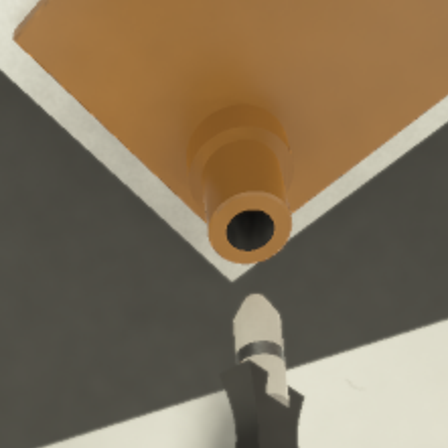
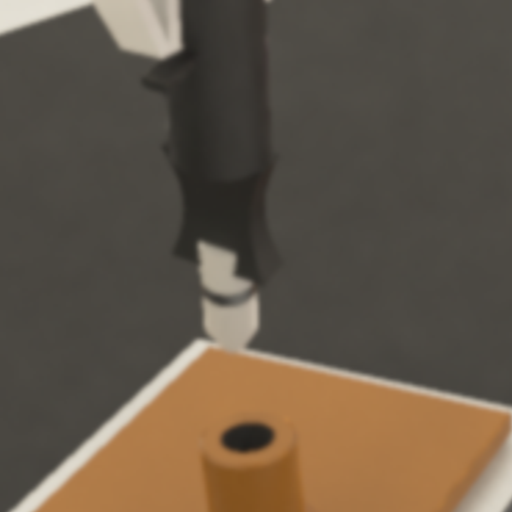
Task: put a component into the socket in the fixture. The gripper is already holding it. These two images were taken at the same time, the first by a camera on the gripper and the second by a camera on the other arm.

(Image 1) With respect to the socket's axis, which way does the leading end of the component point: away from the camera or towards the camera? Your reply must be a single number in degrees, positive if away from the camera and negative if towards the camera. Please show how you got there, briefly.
Leading end at (254, 300)
20 mm back along its center line: (266, 432)
If it were straight, that would be at (272, 408)
The difference has a component of 25.1 px away from the camera
At about 5.73 px/mm, that's 25.1 / 5.73 = 4.4 mm
Its rear end leans asin(4.4 / 20) = 13° that way, so its leading end points towards the camera
=> -13
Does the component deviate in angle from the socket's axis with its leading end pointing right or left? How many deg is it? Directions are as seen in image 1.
3° right
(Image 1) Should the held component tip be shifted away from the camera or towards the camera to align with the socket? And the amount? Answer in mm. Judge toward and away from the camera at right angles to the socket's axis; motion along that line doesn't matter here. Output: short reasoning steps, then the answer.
Image 1: leading end at (254, 300), socket at (250, 230)
Image 2: leading end at (232, 344), socket at (247, 437)
Let g be the gap along the axis, d the offset away from image 1's camera, and s the offset to the right in image 1
s ≈ -1.0 mm
In image 1 it looks 8.9 mm out along the axis: 0.57 g + 0.82 d + 0.01 s = 8.9
In image 2 it looks 11.0 mm out along the axis: 0.83 g - 0.5 d + 0.24 s = 11.0
Solving: g = 14.2 mm, d = 1.0 mm
=> 1.0 mm towards
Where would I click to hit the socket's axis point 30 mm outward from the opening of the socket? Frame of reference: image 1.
(275, 376)
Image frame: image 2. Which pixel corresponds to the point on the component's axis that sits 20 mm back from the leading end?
(224, 212)
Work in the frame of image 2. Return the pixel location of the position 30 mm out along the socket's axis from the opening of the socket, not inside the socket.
(221, 218)
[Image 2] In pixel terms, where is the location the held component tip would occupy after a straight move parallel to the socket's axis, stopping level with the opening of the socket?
(245, 444)
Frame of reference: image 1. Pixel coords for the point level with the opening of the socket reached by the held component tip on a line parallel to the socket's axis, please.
(244, 238)
